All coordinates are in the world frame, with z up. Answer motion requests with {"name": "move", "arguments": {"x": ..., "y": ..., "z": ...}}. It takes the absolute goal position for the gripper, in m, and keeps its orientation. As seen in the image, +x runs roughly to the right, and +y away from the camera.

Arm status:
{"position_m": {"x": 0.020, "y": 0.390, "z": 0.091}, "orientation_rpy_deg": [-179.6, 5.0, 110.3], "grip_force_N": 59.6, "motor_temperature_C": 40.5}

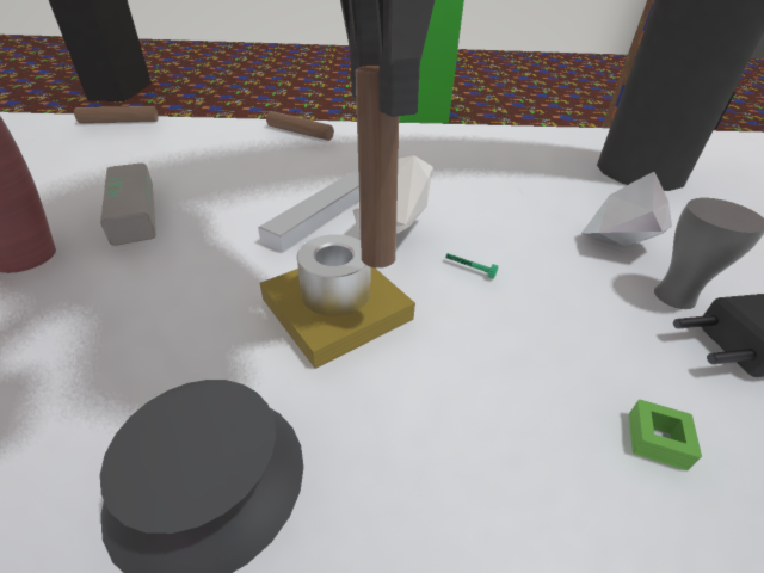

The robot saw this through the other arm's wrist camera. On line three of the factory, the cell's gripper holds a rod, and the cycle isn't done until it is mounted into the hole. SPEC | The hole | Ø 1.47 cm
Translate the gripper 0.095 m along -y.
{"name": "move", "arguments": {"x": 0.020, "y": 0.295, "z": 0.091}}
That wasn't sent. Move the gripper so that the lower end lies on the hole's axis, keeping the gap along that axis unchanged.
{"name": "move", "arguments": {"x": 0.004, "y": 0.409, "z": 0.091}}
